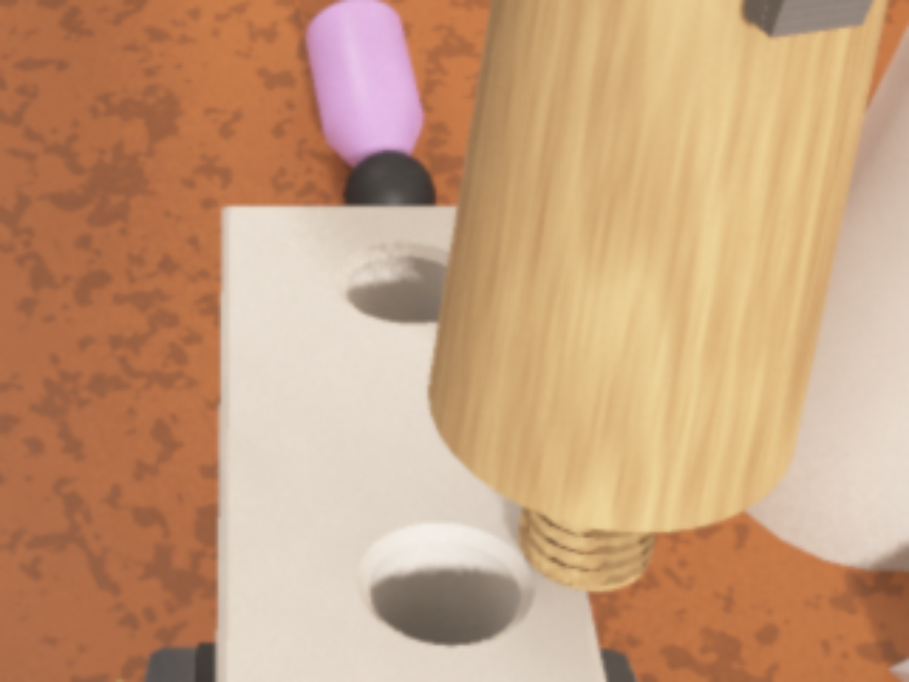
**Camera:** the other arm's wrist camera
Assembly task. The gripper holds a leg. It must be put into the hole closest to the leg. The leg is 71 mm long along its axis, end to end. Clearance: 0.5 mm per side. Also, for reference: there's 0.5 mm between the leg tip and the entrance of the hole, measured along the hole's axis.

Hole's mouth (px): x=445, y=582
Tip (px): x=583, y=546
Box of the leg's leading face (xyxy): [518, 501, 650, 593]
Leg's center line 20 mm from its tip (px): x=623, y=331
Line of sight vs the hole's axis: 47°
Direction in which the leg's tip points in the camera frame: [-0.02, 0.79, 0.61]
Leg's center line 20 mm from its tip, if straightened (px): x=616, y=324
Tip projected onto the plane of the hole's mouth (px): x=583, y=551

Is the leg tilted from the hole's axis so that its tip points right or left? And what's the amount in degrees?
1° left

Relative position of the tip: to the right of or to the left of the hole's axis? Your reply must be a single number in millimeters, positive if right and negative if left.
9.5

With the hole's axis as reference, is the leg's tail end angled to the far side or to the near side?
Near side

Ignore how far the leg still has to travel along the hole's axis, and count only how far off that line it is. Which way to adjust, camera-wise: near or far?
Near.

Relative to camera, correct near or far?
Near
